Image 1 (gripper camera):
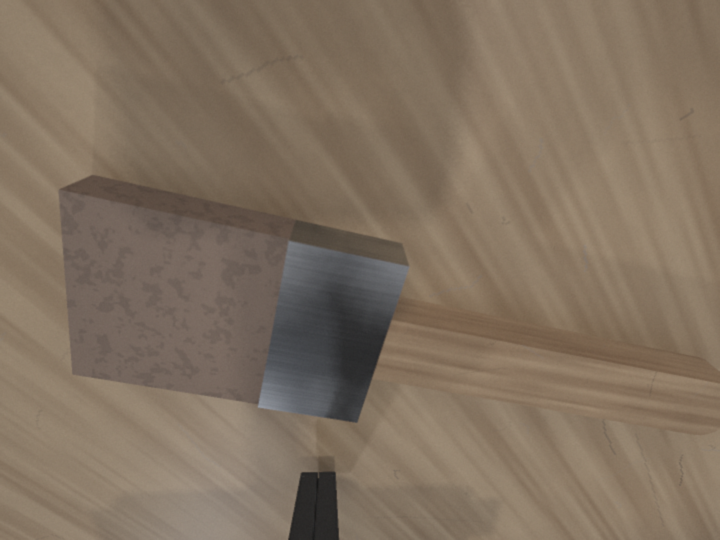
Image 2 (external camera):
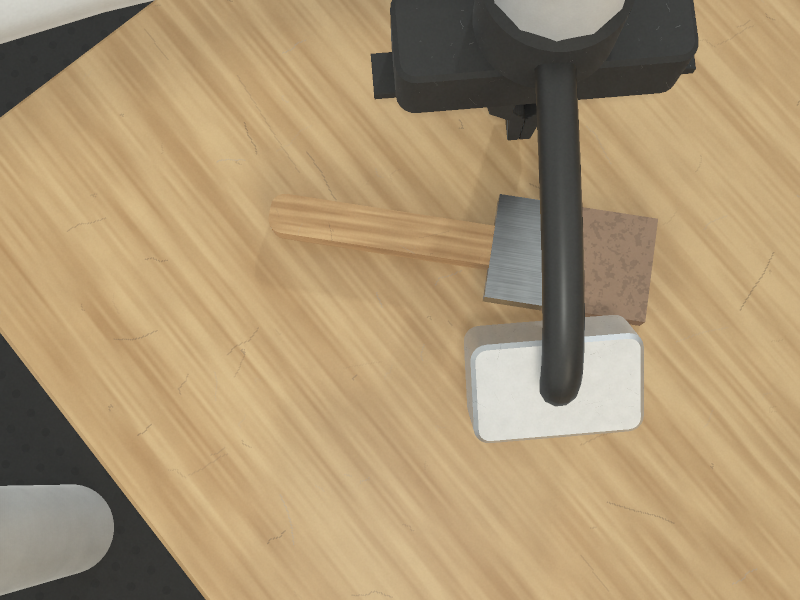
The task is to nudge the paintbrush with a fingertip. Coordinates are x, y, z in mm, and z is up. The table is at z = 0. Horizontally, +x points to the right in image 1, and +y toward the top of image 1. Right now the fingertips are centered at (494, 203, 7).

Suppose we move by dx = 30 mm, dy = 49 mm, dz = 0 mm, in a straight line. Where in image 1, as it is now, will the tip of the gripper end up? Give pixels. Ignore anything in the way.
(425, 373)

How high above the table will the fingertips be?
7 mm

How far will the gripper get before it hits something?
About 31 mm

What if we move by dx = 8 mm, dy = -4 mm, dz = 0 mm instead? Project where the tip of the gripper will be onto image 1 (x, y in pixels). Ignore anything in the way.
(345, 504)

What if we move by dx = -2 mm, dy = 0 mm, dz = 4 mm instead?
(310, 509)
